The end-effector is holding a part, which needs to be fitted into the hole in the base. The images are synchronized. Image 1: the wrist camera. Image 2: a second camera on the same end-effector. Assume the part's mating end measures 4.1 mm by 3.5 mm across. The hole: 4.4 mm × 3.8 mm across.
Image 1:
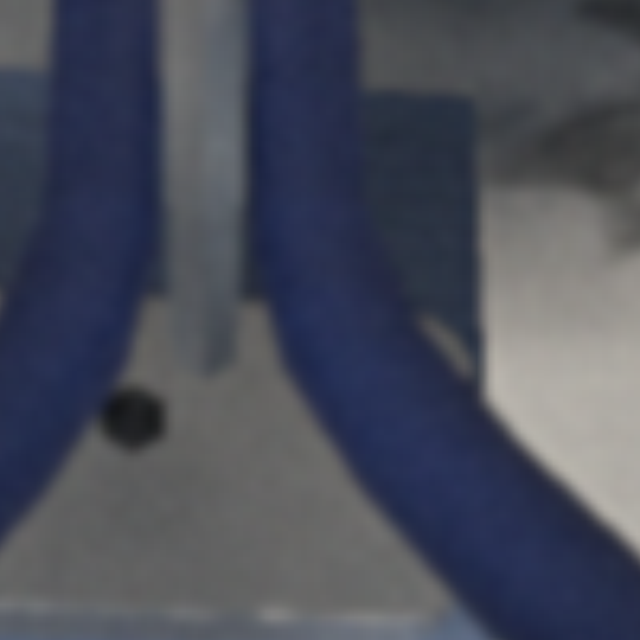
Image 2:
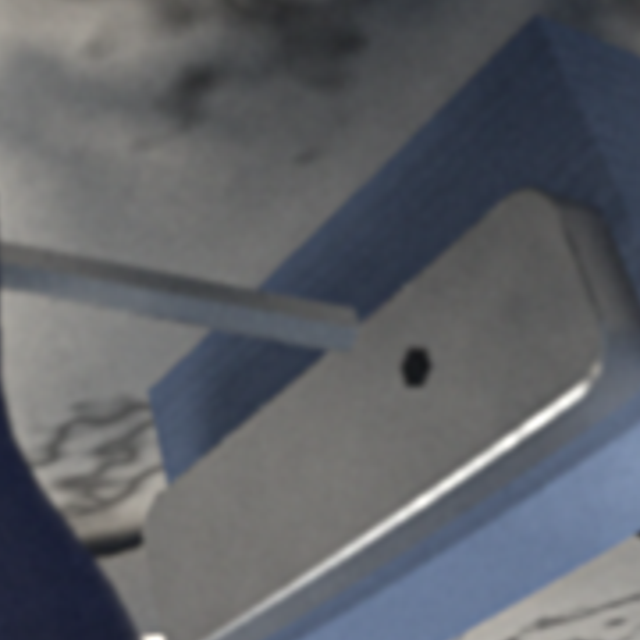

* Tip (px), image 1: (204, 348)
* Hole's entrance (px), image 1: (132, 418)
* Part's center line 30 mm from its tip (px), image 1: (204, 29)
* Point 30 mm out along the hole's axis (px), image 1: (192, 207)
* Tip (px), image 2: (348, 331)
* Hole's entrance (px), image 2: (415, 367)
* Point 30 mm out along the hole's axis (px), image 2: (136, 325)
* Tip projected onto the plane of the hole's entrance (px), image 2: (434, 345)
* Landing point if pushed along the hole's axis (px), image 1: (183, 411)
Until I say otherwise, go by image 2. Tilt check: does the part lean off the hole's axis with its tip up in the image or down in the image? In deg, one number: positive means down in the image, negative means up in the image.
1
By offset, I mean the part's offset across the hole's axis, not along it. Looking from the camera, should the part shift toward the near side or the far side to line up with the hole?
Far side
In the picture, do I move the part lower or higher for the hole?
Move it lower in the picture.
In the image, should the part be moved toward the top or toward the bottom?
Bottom
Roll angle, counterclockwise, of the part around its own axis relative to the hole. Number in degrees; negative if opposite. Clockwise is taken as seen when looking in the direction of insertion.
0
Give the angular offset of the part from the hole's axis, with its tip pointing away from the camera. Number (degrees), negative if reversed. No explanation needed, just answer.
-10
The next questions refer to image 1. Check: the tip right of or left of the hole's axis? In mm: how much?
Right, 2.7 mm
